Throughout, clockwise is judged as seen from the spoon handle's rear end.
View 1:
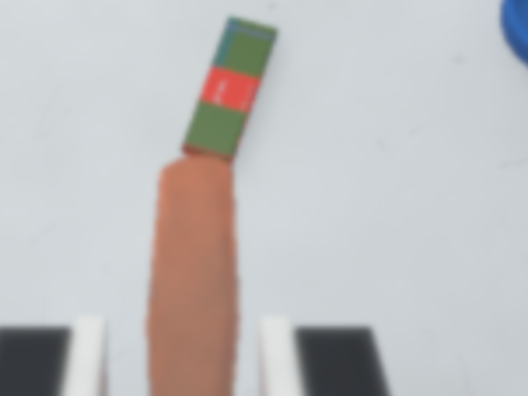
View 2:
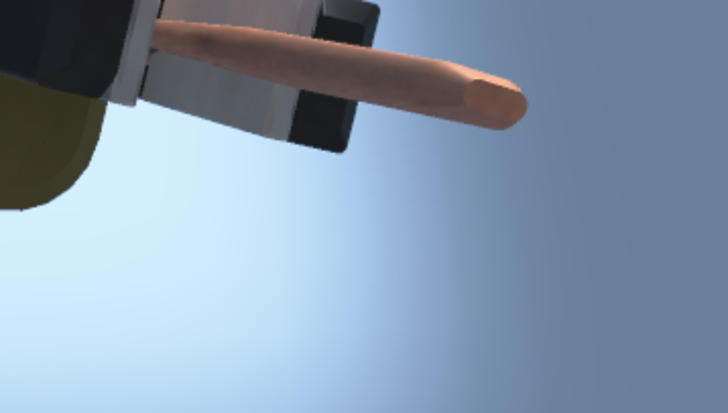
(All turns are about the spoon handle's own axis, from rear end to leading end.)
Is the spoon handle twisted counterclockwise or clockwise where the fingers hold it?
Counterclockwise

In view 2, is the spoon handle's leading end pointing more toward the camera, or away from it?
Toward
